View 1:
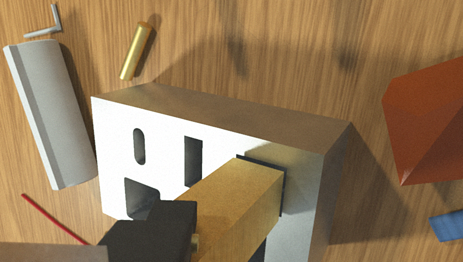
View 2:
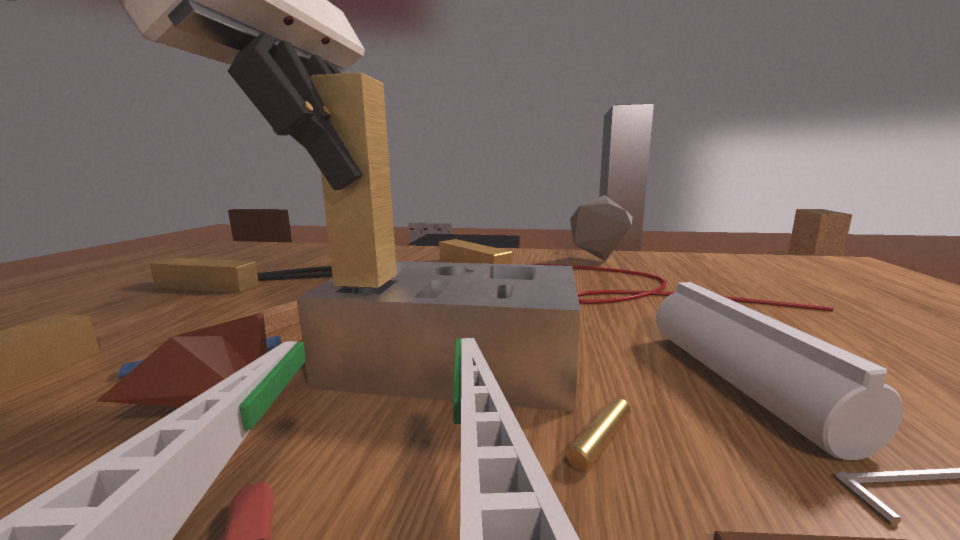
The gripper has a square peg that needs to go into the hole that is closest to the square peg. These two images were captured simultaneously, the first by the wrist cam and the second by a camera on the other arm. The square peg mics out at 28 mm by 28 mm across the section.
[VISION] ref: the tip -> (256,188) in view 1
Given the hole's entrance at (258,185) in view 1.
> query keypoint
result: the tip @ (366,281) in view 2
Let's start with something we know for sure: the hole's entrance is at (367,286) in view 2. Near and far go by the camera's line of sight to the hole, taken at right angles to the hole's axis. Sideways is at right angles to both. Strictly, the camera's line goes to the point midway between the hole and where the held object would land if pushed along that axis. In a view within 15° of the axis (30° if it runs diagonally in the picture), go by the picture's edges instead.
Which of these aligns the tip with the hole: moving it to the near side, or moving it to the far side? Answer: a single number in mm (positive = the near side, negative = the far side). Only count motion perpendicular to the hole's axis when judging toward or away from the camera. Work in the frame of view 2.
+0.1

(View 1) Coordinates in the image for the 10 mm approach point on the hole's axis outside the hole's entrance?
(249,193)

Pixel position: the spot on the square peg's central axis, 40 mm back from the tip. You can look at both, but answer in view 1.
(214,229)

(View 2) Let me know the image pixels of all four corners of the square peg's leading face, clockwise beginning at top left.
(335,286), (356,274), (395,275), (378,288)

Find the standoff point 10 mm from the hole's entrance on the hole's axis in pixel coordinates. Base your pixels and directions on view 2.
(366,270)

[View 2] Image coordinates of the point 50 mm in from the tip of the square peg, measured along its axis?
(359,198)

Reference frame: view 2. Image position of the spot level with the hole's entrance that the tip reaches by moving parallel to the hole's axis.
(367,286)

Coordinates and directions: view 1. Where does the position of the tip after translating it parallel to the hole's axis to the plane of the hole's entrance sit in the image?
(259,185)
